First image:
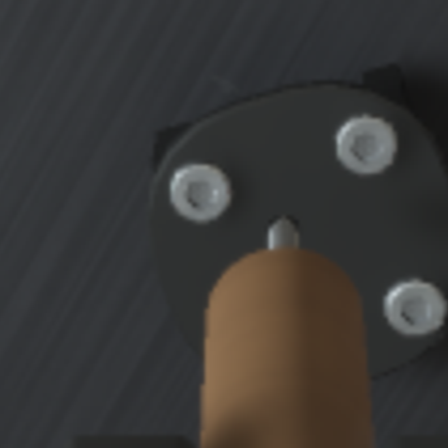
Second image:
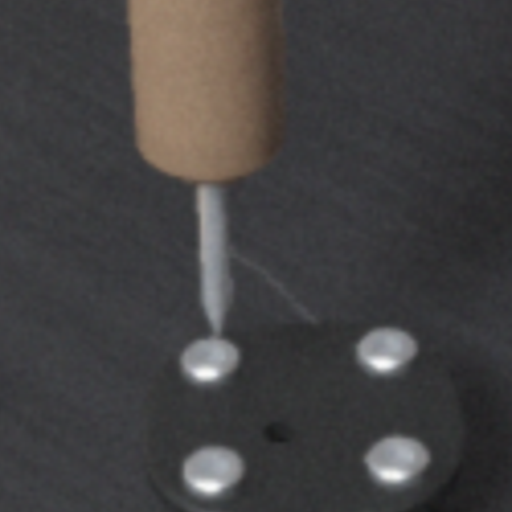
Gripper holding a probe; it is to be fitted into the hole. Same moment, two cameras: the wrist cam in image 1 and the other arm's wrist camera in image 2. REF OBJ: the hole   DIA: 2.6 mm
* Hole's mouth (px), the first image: (283, 230)
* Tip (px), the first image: (283, 217)
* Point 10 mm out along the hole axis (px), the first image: (283, 278)
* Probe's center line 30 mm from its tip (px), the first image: (286, 397)
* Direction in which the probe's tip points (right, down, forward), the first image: [-0.01, -0.48, 0.88]
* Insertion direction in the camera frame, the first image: [0.00, -0.45, 0.89]
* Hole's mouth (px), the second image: (280, 432)
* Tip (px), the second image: (218, 335)
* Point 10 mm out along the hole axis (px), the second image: (273, 330)
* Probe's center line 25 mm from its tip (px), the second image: (207, 52)
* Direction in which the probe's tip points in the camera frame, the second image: [-0.01, 0.72, 0.70]
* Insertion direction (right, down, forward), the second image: [0.03, 0.72, 0.70]
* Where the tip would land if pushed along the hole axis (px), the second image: (225, 424)
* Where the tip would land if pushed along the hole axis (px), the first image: (283, 177)
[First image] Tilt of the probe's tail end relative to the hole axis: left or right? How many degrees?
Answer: Right, 1 degree
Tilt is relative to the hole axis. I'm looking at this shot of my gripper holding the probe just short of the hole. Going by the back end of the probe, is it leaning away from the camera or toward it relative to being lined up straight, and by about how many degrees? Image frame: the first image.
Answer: Away from the camera, 2°
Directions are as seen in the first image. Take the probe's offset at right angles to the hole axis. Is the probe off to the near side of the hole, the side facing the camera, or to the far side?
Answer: near
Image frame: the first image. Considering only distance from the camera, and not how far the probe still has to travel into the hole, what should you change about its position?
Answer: Move it farther from the camera
